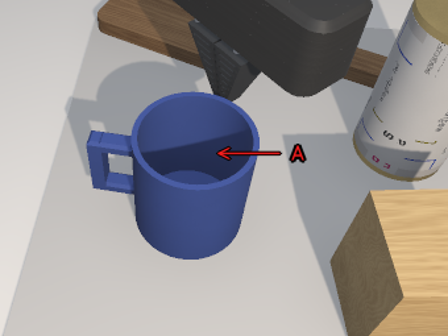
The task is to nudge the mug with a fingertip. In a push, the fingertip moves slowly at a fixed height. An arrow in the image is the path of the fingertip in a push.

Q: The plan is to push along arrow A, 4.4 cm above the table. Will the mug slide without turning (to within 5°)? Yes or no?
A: No
